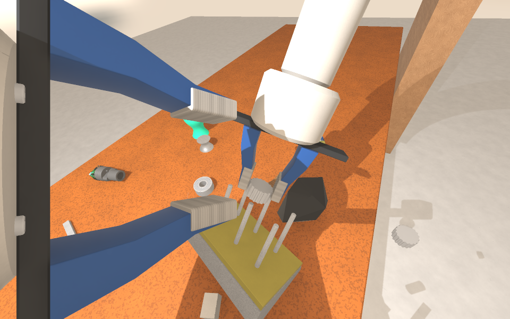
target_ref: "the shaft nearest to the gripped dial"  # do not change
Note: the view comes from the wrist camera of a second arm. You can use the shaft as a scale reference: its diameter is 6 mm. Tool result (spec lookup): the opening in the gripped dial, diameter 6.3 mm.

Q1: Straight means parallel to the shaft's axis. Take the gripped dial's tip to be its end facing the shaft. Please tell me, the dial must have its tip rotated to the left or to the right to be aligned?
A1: To the right.
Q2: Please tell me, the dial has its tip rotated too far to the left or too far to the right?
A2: Too far to the left.
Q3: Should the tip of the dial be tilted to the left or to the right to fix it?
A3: The tip should be tilted to the right.
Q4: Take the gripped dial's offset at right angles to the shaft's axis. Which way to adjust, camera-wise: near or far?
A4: Near.
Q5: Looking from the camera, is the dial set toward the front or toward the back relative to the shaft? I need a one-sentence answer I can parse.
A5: It is set toward the back.
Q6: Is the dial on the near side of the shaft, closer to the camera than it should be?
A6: No
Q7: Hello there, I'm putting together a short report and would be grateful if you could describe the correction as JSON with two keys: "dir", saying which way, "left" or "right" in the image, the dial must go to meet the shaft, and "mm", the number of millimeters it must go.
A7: {"dir": "left", "mm": 2.2}
